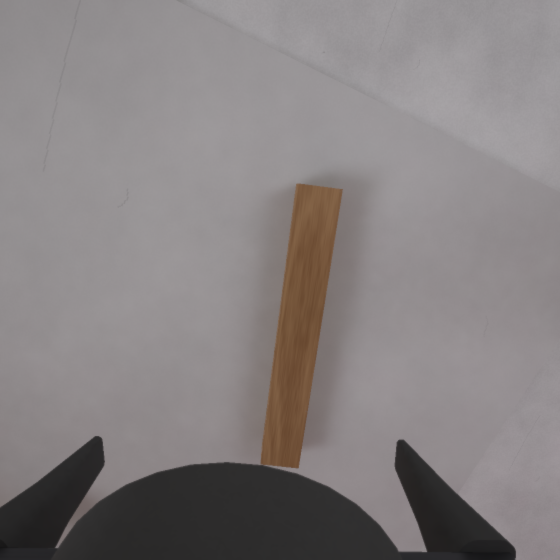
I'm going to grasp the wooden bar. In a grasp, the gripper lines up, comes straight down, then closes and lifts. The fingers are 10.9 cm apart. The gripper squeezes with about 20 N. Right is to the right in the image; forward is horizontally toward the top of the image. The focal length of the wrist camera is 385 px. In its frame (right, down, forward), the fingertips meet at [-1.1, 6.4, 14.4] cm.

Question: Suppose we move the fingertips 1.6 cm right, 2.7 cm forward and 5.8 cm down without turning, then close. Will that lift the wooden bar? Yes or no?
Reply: No

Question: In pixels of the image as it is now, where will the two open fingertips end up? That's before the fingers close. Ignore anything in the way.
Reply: [180, 327] and [396, 330]

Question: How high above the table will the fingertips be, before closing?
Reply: 2.4 cm

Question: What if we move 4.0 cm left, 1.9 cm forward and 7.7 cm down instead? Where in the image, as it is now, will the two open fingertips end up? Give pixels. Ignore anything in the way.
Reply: [89, 329] and [285, 331]

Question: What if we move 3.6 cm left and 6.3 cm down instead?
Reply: [88, 372] and [292, 374]
